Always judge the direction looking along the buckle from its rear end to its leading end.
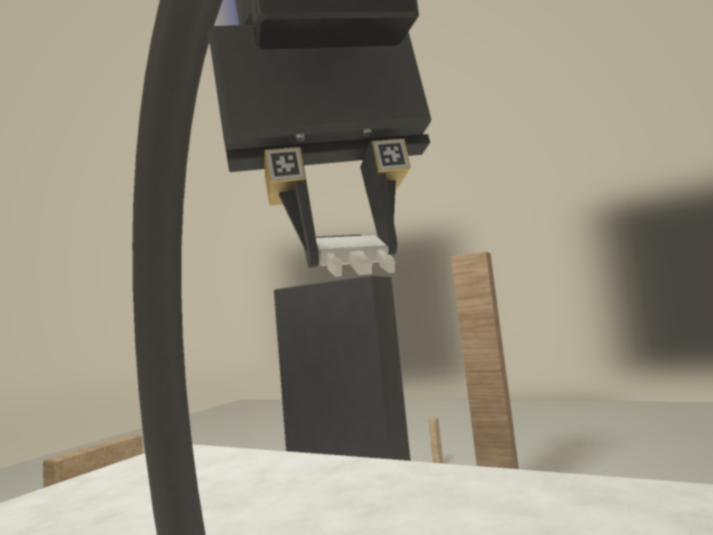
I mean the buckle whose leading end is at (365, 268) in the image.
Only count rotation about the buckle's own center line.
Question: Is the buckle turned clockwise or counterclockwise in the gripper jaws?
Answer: Counterclockwise

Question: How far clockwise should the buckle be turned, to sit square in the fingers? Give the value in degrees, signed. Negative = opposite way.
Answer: 4.8
